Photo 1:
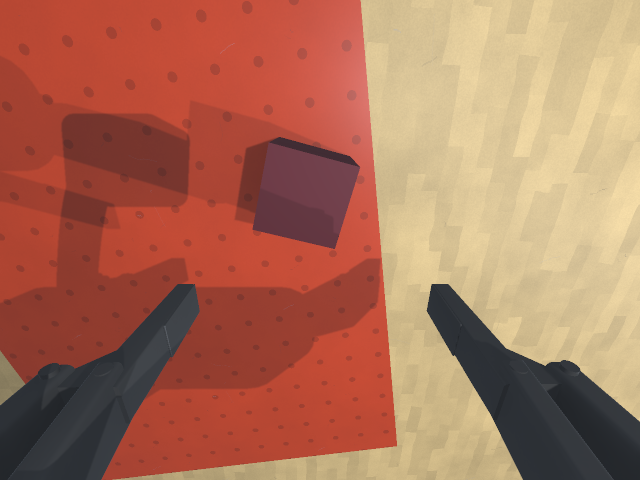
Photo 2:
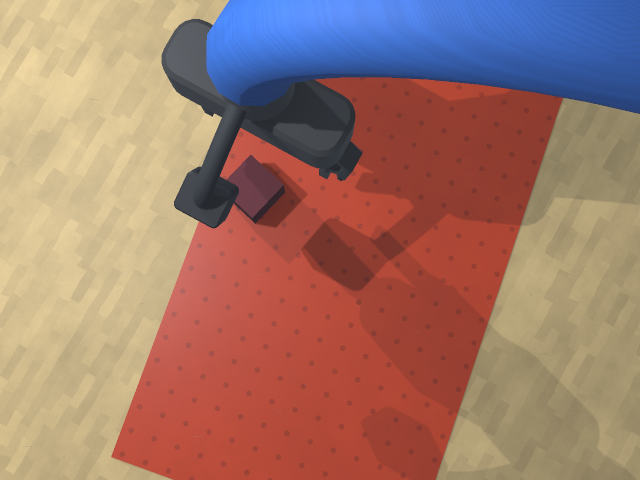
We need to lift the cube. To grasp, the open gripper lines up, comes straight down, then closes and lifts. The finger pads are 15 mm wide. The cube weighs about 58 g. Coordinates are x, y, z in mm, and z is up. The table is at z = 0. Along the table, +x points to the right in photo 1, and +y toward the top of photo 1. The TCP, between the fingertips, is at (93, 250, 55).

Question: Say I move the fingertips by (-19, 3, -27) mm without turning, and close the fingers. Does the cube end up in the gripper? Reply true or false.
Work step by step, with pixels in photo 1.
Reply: Open fingertips: (178, 264) and (376, 264)
Their height above the table: 28 mm
Way in: clear.
Between the pads: nothing. They close 7 mm to the side of it.
Answer: false

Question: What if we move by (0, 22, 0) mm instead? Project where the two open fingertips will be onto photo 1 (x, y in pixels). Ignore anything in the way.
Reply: (189, 253) and (436, 253)

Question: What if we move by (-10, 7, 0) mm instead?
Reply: (173, 283) and (410, 283)
